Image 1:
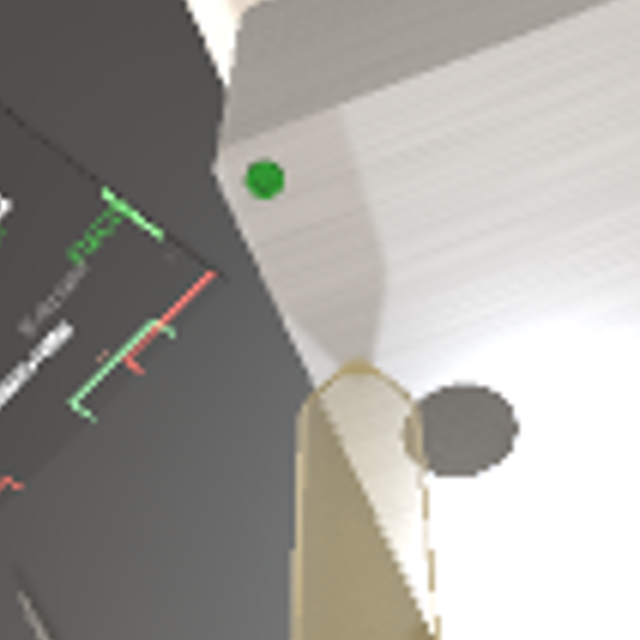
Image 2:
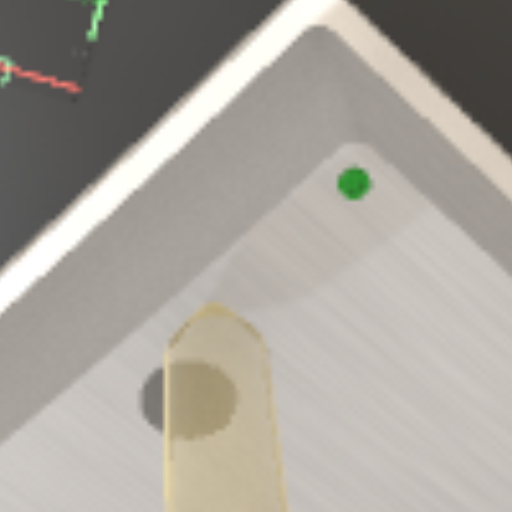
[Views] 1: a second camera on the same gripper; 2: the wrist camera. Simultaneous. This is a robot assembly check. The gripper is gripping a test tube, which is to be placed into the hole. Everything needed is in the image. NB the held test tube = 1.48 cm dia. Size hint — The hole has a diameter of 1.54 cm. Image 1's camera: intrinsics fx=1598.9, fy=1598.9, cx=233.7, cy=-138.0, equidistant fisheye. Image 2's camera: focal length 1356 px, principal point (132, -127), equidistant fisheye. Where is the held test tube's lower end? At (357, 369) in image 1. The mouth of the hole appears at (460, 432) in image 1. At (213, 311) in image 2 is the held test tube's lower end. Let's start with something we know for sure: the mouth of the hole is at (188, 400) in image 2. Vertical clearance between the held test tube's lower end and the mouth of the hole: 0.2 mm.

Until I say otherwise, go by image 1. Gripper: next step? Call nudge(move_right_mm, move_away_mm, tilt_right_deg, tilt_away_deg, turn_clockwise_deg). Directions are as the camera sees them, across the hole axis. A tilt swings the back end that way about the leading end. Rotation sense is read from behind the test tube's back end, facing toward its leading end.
nudge(12.7, 11.3, 0, 0, 0)
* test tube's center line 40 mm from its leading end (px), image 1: (363, 557)
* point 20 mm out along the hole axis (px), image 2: (189, 476)
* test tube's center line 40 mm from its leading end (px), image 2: (224, 469)
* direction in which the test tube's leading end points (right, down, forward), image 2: [0.02, -0.21, 0.98]
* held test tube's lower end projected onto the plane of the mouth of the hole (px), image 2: (213, 311)
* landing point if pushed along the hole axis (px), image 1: (357, 369)
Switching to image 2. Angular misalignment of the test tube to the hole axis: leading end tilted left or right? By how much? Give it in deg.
left, 1 degree
